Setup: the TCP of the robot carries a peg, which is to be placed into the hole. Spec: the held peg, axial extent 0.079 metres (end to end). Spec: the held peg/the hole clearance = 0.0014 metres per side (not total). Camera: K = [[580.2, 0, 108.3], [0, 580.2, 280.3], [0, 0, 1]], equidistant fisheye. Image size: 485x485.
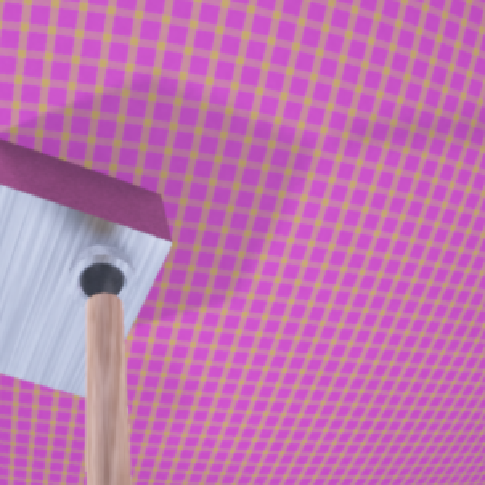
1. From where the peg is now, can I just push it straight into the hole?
Not yet. Swing the peg's tail end 19° toward the camera, pivoting on its tip. Shift the peg 3.4 mm away from the camera. Then slide it straight in.
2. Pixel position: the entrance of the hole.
(101, 284)
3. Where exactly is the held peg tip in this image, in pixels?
(104, 305)
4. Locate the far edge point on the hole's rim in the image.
(101, 302)
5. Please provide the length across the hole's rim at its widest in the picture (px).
44 px
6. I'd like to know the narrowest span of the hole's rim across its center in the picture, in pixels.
37 px
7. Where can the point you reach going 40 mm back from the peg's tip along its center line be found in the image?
(108, 458)
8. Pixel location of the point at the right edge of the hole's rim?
(123, 284)
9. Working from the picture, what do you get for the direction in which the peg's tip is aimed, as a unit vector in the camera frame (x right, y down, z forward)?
[-0.02, -0.76, 0.65]
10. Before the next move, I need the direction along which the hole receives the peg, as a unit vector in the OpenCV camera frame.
[-0.01, -0.52, 0.86]
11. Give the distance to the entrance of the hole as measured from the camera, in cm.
15.6 cm
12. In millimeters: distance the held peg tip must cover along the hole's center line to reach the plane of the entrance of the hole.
15.3 mm
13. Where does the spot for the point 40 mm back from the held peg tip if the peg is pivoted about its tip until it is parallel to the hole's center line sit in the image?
(105, 422)
